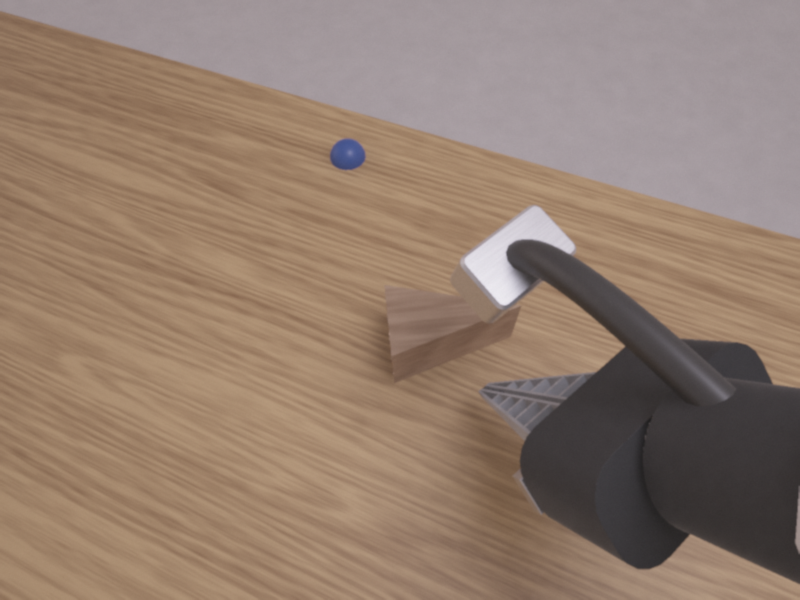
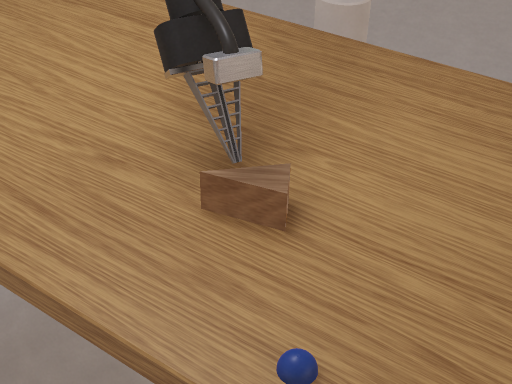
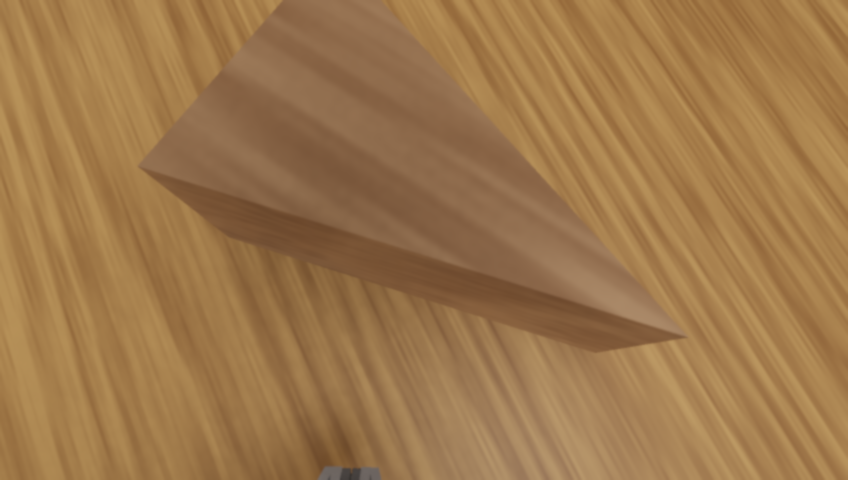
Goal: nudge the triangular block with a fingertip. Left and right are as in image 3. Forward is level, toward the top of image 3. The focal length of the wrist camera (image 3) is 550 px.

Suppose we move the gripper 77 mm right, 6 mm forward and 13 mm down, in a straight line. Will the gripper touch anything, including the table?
No

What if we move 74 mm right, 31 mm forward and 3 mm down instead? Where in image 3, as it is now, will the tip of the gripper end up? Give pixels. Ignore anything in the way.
(759, 291)

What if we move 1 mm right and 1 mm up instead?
(354, 478)

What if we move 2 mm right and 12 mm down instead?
(372, 466)
